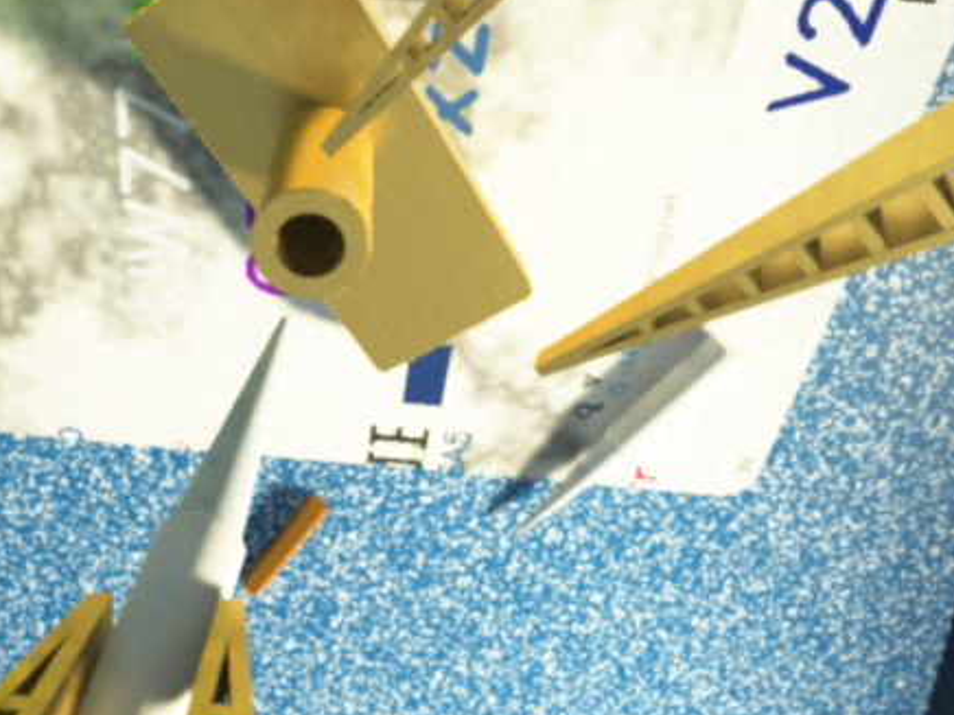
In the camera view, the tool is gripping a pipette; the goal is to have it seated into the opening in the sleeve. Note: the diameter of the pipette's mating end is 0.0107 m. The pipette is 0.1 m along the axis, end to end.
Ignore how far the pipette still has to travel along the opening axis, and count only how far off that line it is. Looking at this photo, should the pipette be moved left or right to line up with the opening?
It should be moved right.
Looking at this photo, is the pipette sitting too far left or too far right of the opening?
It's sitting too far left.
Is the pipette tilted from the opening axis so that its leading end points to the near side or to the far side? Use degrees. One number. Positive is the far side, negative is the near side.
-8.7
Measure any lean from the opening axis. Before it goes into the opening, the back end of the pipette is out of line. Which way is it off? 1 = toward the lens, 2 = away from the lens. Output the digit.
2
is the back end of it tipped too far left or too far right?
left
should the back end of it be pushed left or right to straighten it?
right
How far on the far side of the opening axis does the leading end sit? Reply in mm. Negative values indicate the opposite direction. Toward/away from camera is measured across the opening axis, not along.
-0.1
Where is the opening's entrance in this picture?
(310, 246)
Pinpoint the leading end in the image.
(285, 320)
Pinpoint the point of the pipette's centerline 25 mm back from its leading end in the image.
(250, 411)
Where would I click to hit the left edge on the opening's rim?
(274, 240)
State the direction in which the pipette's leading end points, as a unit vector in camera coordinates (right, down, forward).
[0.18, -0.66, 0.73]
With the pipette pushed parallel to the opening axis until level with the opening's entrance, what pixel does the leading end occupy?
(298, 243)
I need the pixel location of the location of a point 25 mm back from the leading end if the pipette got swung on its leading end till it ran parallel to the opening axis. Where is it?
(271, 397)
